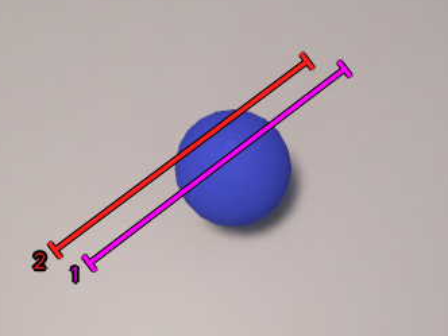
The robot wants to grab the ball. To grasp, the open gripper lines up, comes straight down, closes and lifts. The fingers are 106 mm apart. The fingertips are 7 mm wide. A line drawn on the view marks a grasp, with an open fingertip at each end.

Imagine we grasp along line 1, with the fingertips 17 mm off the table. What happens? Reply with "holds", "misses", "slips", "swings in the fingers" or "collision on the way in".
holds
